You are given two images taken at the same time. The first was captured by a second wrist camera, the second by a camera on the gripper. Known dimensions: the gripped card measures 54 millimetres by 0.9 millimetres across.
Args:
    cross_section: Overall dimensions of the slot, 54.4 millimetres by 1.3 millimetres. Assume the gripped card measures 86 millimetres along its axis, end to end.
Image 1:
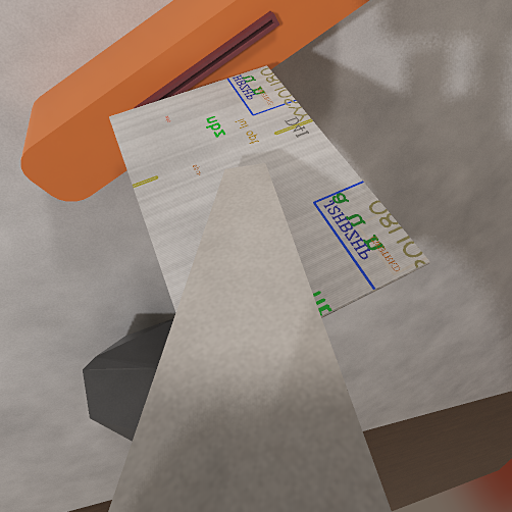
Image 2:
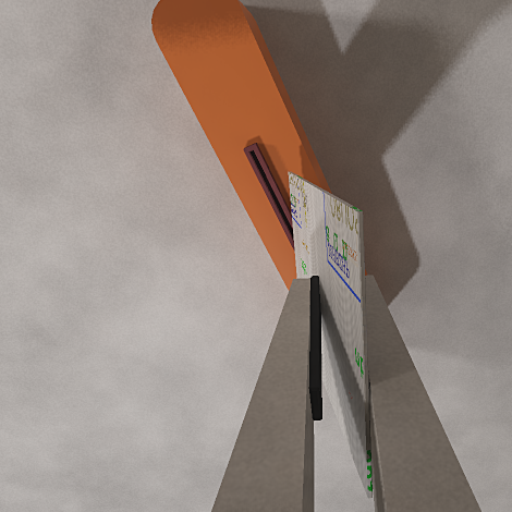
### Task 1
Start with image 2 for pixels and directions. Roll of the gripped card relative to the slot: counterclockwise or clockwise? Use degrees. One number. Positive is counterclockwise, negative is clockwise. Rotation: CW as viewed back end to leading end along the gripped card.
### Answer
-21
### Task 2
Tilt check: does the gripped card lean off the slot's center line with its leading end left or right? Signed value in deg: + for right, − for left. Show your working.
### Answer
Leading end at (296, 252)
50 mm back along its center line: (324, 300)
If it were straight, that would be at (287, 320)
The difference has a component of 33.3 px right
At about 4.16 px/mm, that's 33.3 / 4.16 = 8.0 mm
Its back end leans asin(8.0 / 50) = 9° that way, so its leading end points left
=> -9
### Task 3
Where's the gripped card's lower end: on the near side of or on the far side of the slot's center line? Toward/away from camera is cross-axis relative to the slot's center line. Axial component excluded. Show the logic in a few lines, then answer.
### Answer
Image 2: leading end at (296, 252), slot at (288, 224)
Image 1: leading end at (191, 90), slot at (207, 68)
Let g be the gap along the axis, d the offset away from image 2's camera, and s the offset to the right in image 2
s ≈ 4.3 mm
In image 2 it looks 8.5 mm out along the axis: 0.28 g + 0.96 d - 0.04 s = 8.5
In image 1 it looks 3.6 mm out along the axis: 0.4 g - 0.46 d + 0.79 s = 3.6
Solving: g = 8.2 mm, d = 6.7 mm
=> far side
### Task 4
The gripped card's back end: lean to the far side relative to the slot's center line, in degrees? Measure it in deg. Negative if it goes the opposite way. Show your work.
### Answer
Leading end at (296, 252)
50 mm back along its center line: (324, 300)
If it were straight, that would be at (287, 320)
The difference has a component of 23.6 px to the near side
At about 3.73 px/mm, that's 23.6 / 3.73 = 6.3 mm
Its back end leans asin(6.3 / 50) = 7° that way, so its leading end points to the far side
=> -7
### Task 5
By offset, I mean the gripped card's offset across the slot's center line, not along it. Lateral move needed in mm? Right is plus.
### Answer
-4.3 mm
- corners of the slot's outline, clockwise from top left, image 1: (143, 111), (269, 21), (271, 25), (146, 113)
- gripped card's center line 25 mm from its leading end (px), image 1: (218, 137)
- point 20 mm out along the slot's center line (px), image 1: (221, 92)
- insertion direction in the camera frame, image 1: [-0.34, -0.57, 0.75]
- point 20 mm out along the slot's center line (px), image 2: (284, 242)
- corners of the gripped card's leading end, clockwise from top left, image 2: (288, 175), (291, 175), (303, 321), (300, 321)
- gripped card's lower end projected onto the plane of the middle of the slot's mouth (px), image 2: (297, 244)
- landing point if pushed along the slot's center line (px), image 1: (187, 81)
